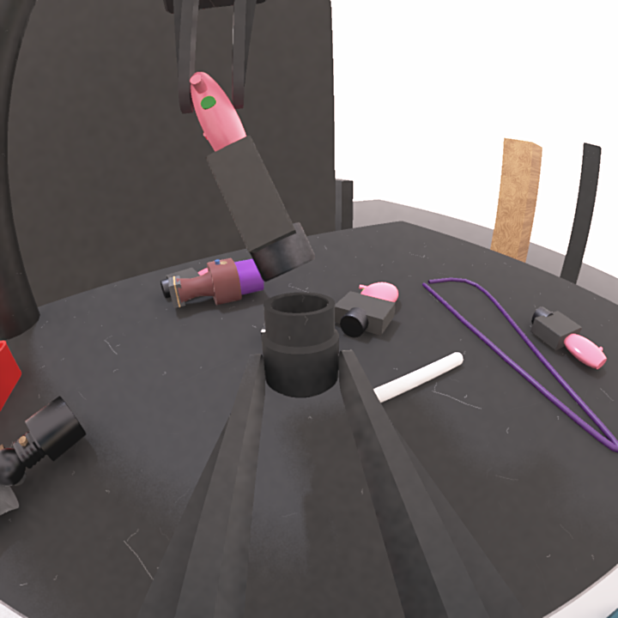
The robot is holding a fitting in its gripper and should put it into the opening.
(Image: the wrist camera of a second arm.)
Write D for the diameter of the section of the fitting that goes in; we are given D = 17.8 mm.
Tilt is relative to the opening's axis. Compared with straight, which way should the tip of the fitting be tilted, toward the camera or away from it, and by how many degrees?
Away from the camera, 11.1°
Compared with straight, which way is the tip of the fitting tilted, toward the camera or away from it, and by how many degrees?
Toward the camera, 11.1°
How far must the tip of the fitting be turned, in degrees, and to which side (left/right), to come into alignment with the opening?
23.1 degrees, left
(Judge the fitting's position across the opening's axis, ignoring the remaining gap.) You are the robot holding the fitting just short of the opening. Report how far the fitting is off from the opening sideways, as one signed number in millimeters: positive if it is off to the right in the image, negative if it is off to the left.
-2.5 mm
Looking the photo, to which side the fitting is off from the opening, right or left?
Left
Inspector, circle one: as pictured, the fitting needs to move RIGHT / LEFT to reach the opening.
Right
